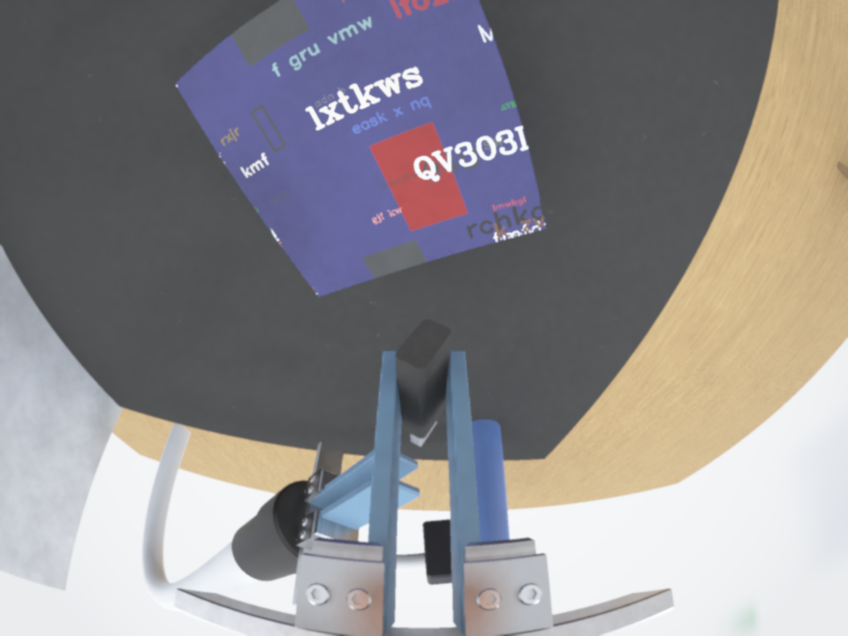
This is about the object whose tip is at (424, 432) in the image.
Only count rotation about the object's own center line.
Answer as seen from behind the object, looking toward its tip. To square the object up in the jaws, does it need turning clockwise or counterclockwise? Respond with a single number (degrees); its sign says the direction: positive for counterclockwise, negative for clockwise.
31
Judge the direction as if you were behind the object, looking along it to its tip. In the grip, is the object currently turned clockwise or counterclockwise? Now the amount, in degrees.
Clockwise, 31°
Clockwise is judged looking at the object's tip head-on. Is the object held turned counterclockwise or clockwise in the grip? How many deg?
Counterclockwise, 31°
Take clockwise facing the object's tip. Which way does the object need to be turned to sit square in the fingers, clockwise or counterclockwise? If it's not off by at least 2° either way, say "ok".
Clockwise
